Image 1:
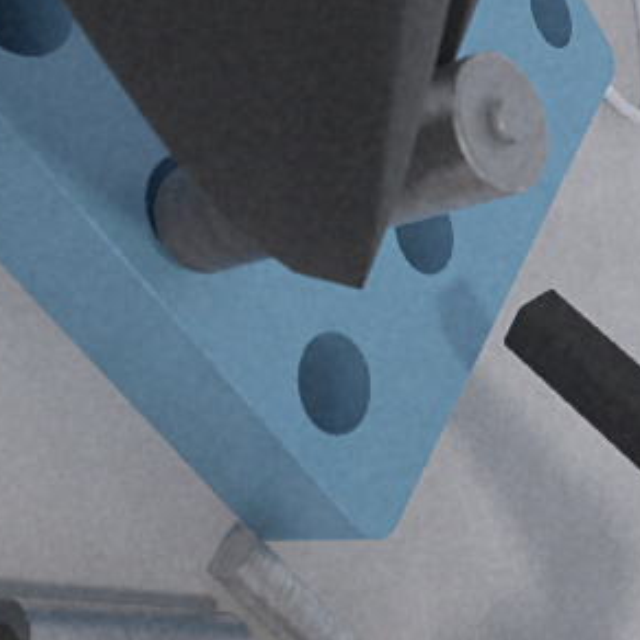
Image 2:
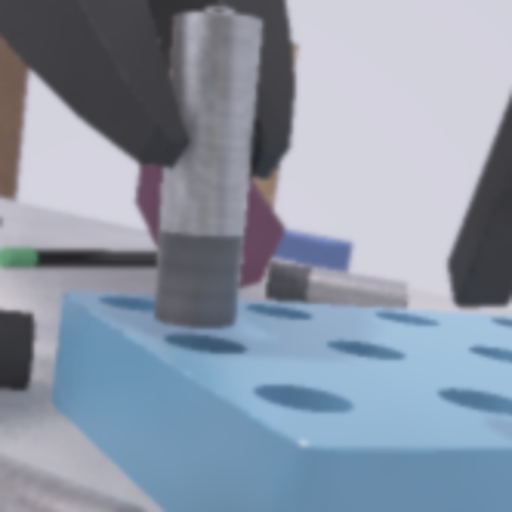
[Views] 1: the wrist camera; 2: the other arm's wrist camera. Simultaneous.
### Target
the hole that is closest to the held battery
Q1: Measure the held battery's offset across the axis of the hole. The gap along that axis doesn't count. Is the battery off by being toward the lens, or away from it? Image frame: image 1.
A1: Toward the lens, 2 mm.

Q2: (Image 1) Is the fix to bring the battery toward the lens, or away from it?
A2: Away from the lens, 2 mm.

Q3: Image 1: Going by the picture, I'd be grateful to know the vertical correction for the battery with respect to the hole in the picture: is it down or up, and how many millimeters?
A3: Up, 2 mm

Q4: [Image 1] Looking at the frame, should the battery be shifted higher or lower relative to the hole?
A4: Higher

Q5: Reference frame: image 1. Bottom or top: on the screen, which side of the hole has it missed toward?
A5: bottom

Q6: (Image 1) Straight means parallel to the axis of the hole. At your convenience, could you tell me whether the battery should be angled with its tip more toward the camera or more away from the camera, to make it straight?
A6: Toward

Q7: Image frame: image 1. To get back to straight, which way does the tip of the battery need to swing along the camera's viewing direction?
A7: Toward the camera
